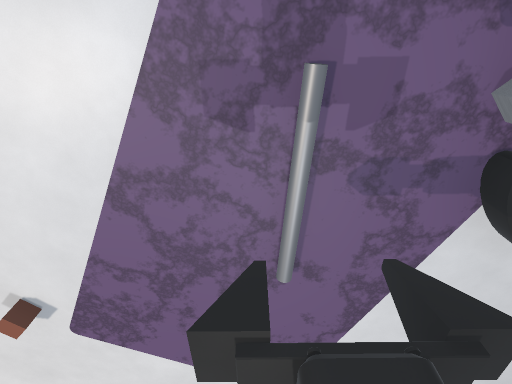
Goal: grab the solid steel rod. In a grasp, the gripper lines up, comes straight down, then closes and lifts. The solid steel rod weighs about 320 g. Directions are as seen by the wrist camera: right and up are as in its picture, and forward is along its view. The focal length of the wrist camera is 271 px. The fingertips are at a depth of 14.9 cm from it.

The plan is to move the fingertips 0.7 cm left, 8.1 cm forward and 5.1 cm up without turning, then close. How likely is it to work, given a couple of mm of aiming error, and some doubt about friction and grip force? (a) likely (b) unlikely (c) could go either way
a

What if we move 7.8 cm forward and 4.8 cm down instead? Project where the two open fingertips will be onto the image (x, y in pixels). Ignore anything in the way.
[262, 296] and [338, 295]

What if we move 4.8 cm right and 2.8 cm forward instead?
[337, 253] and [436, 252]
